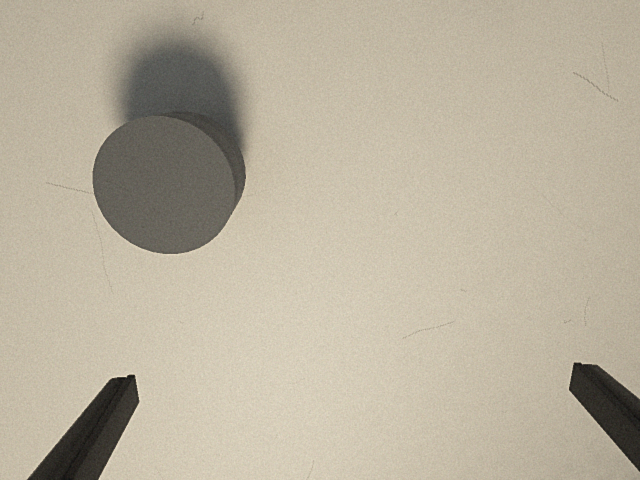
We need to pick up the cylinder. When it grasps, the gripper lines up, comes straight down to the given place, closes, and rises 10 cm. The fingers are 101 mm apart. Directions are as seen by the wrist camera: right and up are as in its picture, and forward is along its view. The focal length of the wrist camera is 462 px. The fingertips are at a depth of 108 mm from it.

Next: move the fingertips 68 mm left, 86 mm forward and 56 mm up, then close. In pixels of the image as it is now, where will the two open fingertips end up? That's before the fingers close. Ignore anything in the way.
(55, 187) and (297, 182)

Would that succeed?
Yes.

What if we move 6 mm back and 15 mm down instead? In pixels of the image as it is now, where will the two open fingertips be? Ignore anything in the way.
(127, 464) and (584, 449)

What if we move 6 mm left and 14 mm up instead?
(110, 326) and (543, 315)
